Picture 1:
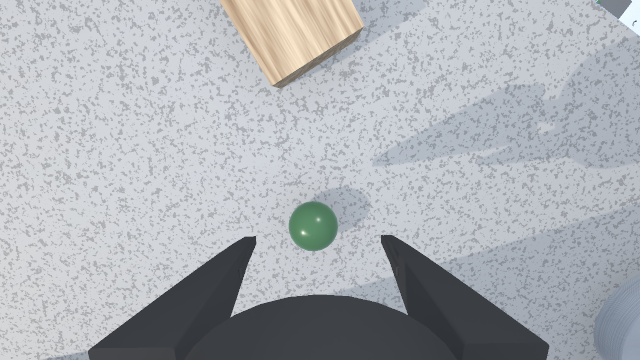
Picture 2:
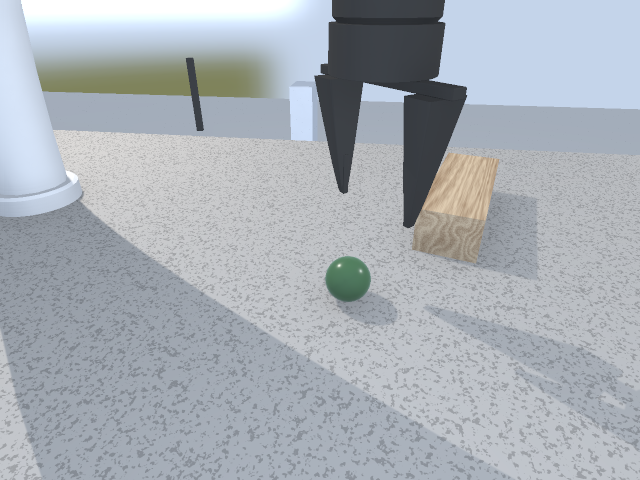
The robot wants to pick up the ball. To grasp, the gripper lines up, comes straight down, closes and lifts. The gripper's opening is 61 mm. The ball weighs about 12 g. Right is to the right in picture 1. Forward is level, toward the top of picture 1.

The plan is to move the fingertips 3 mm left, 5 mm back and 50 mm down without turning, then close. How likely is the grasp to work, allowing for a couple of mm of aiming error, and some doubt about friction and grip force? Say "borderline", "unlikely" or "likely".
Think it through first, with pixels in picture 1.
Open fingertips: (266, 213) and (359, 212)
Their height above the table: 21 mm
Way in: clear.
The fingers overlap it by 9 mm from their tips.
They meet a corner or a slope.
That's too steep for friction to hold.
Answer: unlikely
